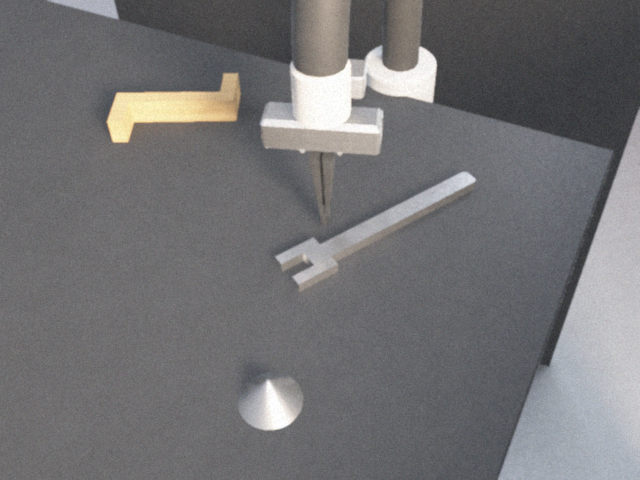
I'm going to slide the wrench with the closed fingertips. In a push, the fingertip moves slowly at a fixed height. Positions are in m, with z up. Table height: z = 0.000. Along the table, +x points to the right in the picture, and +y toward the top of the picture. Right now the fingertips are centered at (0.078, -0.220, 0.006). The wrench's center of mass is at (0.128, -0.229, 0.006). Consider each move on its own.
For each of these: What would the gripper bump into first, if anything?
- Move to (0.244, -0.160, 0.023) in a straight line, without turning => Nothing
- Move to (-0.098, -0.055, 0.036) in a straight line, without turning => Nothing
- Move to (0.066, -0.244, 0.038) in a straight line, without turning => Nothing
